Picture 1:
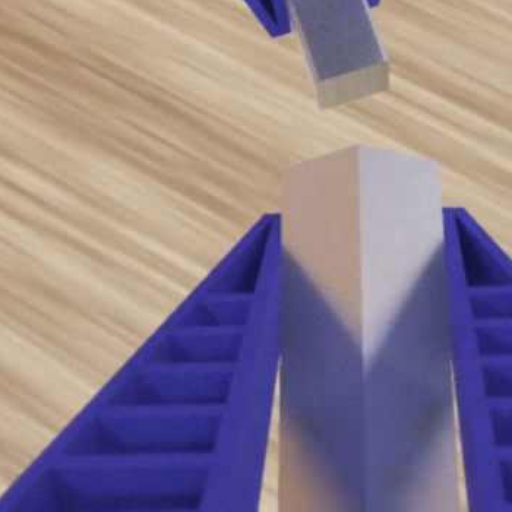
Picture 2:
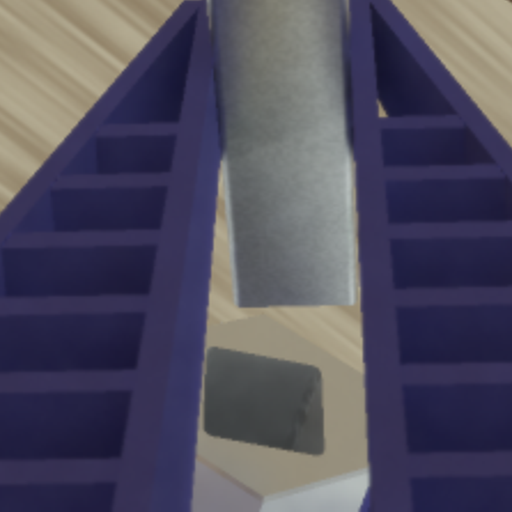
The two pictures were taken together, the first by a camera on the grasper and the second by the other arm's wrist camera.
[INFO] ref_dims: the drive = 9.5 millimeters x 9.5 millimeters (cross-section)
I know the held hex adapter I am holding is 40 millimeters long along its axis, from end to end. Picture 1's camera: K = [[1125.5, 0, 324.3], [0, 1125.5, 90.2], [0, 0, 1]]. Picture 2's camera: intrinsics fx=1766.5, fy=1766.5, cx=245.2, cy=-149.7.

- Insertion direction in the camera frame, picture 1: [-0.30, -0.88, 0.38]
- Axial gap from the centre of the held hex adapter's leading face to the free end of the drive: 13.0 mm
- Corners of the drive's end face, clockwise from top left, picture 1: (315, 83), (389, 59), (389, 89), (319, 111)
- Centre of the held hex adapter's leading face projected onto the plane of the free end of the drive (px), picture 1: (329, 84)
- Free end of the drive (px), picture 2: (295, 259)

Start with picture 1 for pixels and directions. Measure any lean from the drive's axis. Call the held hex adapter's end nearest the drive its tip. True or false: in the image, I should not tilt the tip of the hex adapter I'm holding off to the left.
False
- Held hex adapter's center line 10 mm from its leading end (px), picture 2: (235, 486)

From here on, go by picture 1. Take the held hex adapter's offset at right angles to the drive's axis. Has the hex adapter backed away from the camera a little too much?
No

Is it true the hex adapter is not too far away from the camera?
Yes
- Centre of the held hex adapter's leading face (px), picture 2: (263, 399)
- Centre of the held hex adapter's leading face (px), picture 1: (362, 180)

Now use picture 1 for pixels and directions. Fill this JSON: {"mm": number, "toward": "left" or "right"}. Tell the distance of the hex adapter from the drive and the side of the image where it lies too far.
{"mm": 2.8, "toward": "left"}

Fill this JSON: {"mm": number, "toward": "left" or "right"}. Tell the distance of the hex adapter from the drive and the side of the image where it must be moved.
{"mm": 2.8, "toward": "right"}
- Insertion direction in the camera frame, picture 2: [-0.06, -0.83, -0.56]
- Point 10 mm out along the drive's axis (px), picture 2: (300, 345)
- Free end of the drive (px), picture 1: (353, 86)
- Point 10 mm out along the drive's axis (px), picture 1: (378, 157)
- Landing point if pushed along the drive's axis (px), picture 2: (255, 288)

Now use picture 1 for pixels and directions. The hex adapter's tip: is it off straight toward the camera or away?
Away, by 8.5°.

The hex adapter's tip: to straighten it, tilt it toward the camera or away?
Toward, by 8.5°.
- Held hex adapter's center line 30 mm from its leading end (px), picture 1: (368, 440)

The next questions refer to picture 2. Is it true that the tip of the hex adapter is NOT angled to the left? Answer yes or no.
yes
